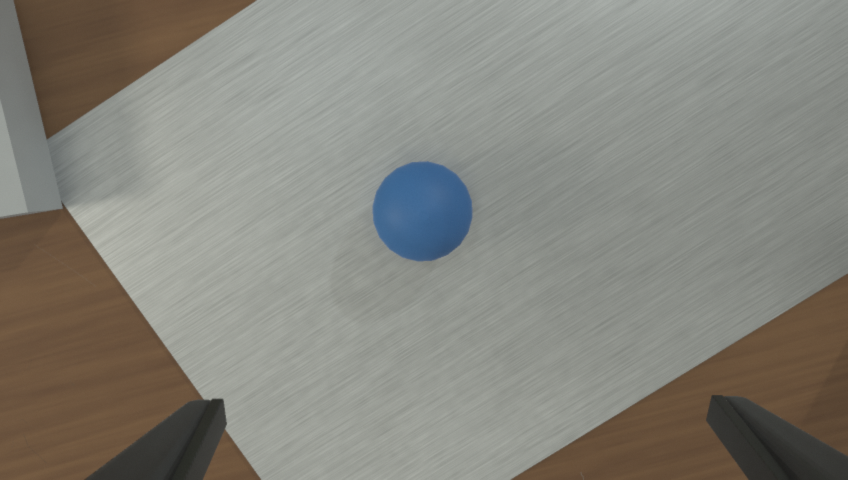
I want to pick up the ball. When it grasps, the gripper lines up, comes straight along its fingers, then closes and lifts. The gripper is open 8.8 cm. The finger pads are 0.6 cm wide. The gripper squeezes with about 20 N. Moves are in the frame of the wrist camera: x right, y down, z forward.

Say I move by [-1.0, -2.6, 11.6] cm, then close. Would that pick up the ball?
No.

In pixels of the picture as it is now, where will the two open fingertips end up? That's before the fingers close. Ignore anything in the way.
[304, 251] and [534, 251]
